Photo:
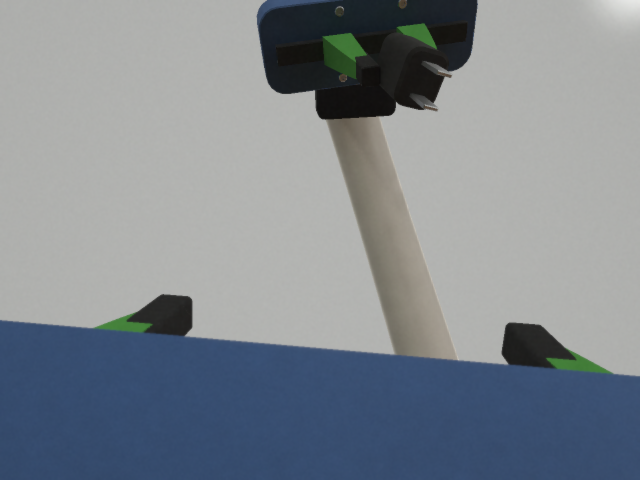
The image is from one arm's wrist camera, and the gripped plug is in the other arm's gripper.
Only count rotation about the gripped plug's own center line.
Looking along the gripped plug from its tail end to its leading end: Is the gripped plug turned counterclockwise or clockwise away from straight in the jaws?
counterclockwise
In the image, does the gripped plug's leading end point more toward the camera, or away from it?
toward
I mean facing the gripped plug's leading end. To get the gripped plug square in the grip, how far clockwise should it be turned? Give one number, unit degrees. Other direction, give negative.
-21
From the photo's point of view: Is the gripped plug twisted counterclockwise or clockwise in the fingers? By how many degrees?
clockwise, 21°
